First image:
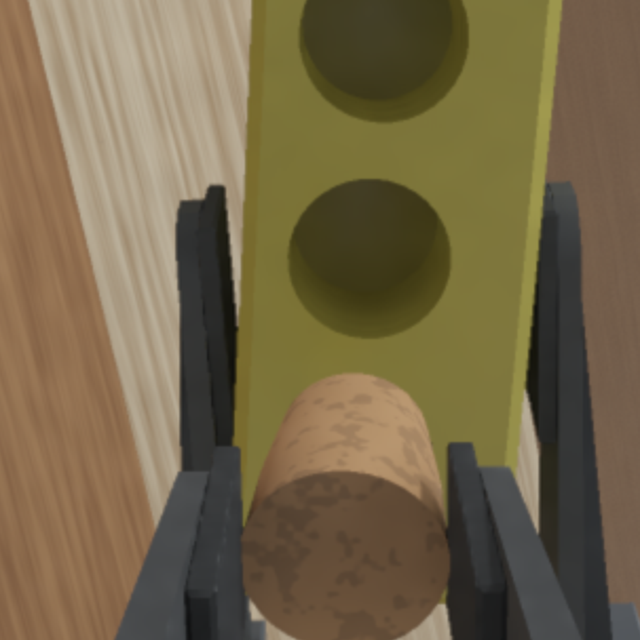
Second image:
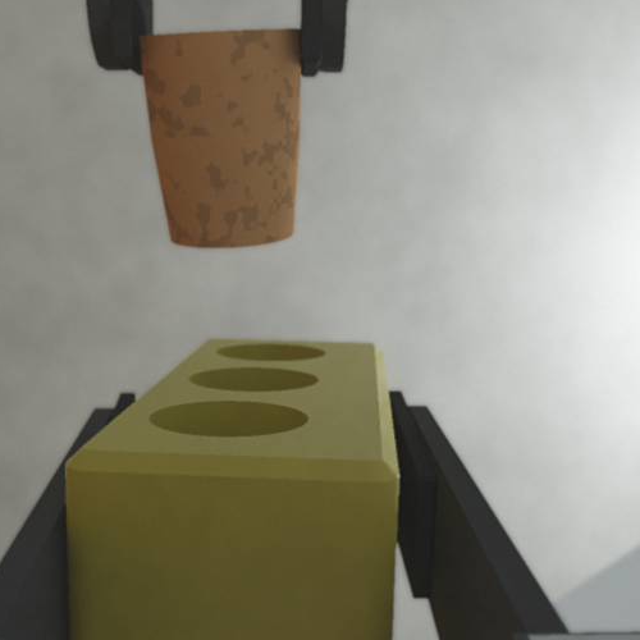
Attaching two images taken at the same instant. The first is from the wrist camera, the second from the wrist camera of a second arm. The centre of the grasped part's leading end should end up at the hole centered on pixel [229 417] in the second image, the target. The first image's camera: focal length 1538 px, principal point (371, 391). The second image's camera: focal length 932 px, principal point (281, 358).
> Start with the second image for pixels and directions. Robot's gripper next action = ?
Tilt the grasped part's rear end 4° right and 9° away from the camera, pivoting on its leading end. Shift the grasped part 11 mm towards the camera. Then guide it straight in.
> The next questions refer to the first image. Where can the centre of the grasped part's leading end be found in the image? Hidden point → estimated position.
(354, 440)
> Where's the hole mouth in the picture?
(356, 465)
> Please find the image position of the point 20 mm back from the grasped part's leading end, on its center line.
(346, 536)
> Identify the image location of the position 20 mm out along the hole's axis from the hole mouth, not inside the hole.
(359, 525)
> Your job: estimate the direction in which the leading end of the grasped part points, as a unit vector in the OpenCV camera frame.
[0.03, -0.43, 0.90]
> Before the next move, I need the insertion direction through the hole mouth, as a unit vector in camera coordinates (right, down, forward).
[-0.03, -0.29, 0.96]
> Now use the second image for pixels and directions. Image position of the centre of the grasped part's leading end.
(232, 235)
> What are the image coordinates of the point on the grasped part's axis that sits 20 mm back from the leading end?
(222, 74)
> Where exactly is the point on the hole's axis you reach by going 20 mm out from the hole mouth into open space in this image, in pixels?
(230, 252)
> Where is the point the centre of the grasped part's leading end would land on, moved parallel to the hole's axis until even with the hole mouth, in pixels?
(231, 399)
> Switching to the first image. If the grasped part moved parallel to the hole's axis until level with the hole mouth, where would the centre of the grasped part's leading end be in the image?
(351, 383)
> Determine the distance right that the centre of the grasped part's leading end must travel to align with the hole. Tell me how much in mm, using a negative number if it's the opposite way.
0
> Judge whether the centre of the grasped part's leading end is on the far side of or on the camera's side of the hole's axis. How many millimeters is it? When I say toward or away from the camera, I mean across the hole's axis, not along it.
Camera's side, 11 mm
